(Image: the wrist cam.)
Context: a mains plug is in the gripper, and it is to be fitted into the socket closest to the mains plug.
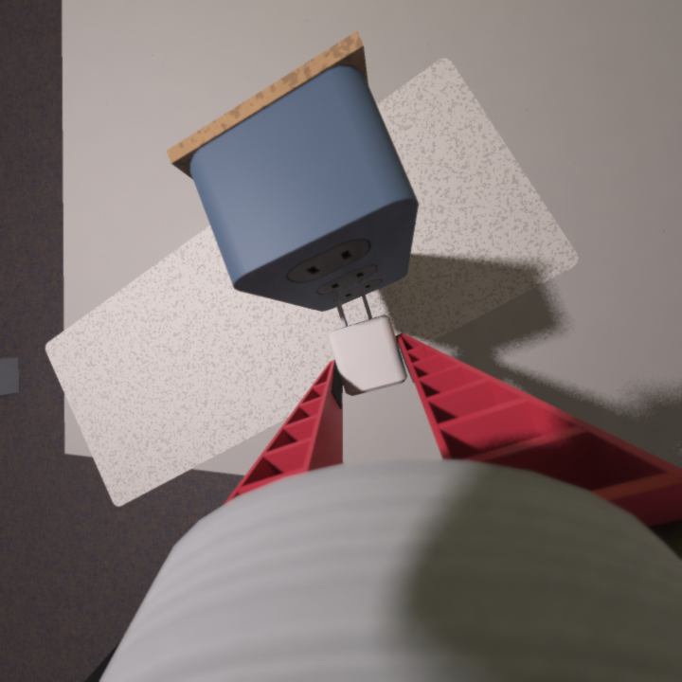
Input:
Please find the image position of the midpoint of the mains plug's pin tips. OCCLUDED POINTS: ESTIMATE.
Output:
[346, 286]
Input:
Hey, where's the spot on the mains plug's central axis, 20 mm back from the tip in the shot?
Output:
[359, 326]
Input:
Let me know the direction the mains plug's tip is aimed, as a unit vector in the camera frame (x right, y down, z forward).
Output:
[-0.30, -0.95, -0.04]
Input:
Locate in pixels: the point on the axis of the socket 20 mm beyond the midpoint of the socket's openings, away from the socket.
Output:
[363, 320]
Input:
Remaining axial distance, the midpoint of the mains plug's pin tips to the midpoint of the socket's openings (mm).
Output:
2 mm
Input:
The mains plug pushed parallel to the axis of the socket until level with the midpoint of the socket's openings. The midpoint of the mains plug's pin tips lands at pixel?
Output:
[345, 282]
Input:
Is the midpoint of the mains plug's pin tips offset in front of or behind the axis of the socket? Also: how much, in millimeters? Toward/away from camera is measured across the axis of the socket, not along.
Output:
3 mm behind
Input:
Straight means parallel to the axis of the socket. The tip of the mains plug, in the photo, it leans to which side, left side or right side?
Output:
right
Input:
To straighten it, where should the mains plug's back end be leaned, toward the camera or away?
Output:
It should be leaned toward the camera.
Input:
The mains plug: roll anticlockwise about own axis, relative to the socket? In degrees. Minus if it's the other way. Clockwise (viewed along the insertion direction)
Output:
0
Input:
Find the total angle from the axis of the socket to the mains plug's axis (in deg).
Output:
7
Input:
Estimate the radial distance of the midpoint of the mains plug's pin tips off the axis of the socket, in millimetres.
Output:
3
